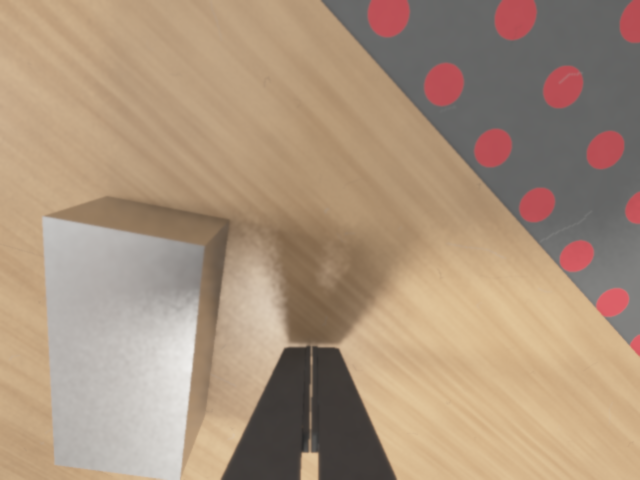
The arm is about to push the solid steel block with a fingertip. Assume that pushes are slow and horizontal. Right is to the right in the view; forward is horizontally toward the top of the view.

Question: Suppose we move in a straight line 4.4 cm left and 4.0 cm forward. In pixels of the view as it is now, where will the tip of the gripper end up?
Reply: (150, 232)

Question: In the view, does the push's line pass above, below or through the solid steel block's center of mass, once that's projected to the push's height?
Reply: Above it

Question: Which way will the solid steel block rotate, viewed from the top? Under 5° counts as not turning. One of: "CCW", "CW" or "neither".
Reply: CCW

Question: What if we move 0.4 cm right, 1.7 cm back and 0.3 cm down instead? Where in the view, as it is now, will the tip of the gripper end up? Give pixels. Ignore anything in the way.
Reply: (323, 390)
